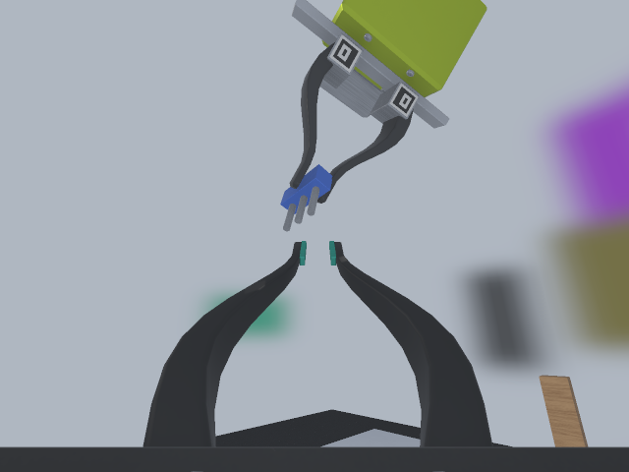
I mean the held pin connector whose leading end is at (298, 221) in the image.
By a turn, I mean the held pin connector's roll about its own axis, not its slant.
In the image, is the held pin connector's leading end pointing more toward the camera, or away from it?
Toward
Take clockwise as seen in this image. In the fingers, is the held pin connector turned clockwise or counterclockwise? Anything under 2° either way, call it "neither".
Clockwise
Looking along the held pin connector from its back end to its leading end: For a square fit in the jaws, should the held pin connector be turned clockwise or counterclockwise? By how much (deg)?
Clockwise, 11.8°
